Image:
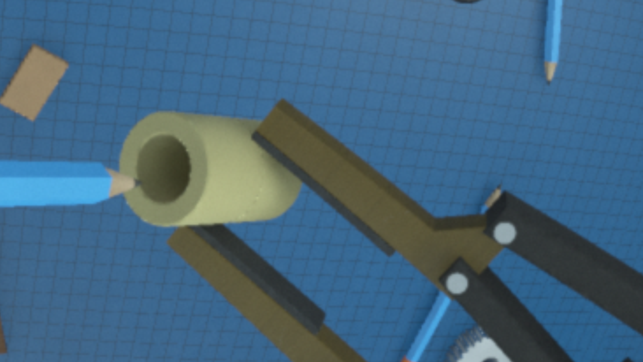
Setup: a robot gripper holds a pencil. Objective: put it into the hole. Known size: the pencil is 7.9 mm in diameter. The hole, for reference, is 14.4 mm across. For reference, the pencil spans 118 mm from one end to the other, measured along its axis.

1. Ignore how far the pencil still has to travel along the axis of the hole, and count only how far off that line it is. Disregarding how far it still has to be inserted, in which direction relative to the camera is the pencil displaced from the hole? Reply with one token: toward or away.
toward
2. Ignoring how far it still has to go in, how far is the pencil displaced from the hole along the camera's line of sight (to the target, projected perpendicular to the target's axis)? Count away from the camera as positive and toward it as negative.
-3 mm
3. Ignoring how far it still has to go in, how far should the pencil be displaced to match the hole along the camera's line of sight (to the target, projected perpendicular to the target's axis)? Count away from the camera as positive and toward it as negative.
+3 mm
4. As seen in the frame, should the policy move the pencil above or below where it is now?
Above
